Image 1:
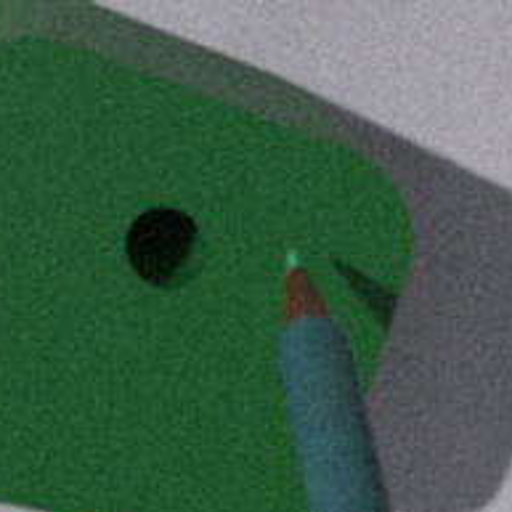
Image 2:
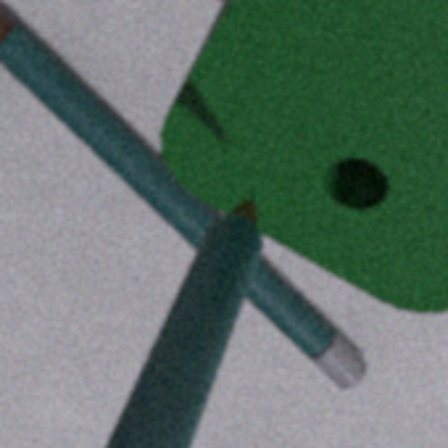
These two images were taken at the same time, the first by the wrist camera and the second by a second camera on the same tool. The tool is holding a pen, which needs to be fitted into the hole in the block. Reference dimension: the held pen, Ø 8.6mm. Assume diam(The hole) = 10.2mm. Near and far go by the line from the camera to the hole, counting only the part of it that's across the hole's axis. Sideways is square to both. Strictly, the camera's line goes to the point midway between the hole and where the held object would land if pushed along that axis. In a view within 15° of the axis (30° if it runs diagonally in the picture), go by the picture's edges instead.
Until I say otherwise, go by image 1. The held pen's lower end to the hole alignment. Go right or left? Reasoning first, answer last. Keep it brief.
Leading end at (292, 251), hole at (167, 248)
Gap along the axis ≈ 7.2 mm
Pushed straight in, it lands at (282, 235)
Its miss has a component of 107.8 px right
Scale that way ≈ 7.86 px/mm
Offset = 107.8 / 7.86 = 13.7 mm
So: left

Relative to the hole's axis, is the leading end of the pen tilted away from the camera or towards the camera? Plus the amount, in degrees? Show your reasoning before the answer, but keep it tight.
If it were straight, the pen would be seen about 18° from end-on
It's seen about 35° from end-on
Its back end leans 35 - 18 = 17° away from the camera, so its leading end points towards the camera
So: 17° towards

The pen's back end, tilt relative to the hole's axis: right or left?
left
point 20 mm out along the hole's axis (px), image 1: (187, 298)
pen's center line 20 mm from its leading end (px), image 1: (315, 354)
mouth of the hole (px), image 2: (356, 184)
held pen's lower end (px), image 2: (253, 195)
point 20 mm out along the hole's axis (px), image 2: (327, 269)
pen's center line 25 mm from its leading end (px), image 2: (225, 261)
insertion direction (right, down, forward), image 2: [0.30, -0.71, 0.63]
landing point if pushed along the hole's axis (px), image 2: (265, 166)

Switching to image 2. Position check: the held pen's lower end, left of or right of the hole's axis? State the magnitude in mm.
14.2 mm left
